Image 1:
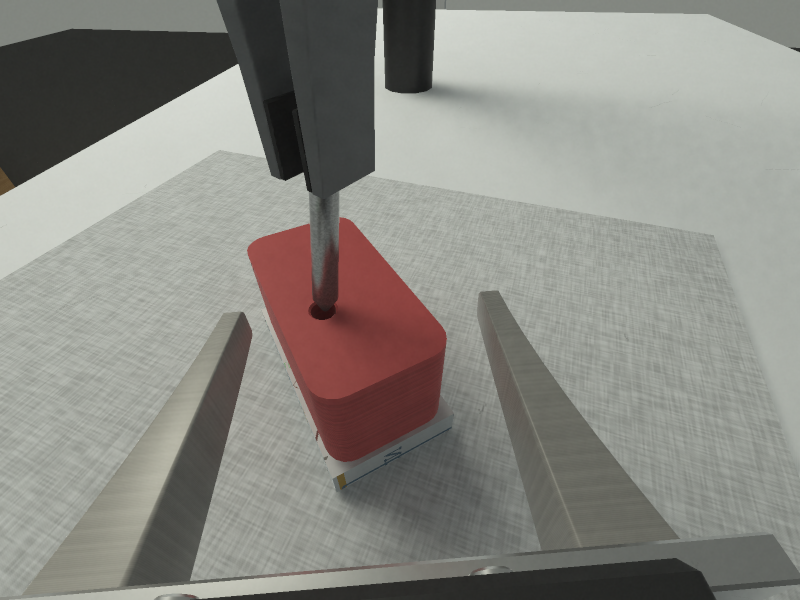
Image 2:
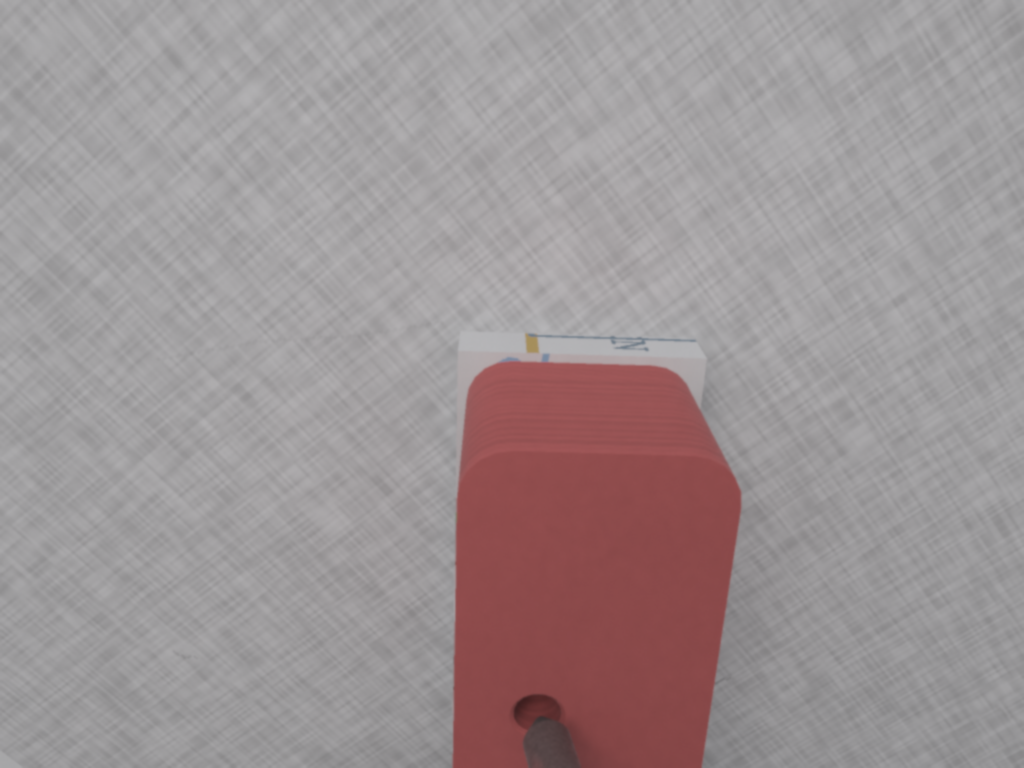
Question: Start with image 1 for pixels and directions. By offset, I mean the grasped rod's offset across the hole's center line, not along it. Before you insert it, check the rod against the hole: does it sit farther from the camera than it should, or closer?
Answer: Closer
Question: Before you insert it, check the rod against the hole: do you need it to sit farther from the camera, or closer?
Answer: Farther
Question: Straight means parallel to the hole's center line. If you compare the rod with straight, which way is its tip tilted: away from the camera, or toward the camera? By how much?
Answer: Toward the camera, 6 degrees
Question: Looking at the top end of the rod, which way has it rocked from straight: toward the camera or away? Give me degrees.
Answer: Away from the camera, 6°
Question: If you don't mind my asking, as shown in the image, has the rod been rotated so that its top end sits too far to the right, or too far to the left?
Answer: Its top end sits 8° too far to the right.
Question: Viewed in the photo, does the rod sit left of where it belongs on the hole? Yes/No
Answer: No
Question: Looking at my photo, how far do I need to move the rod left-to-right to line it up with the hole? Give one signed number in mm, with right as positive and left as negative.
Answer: -1 mm
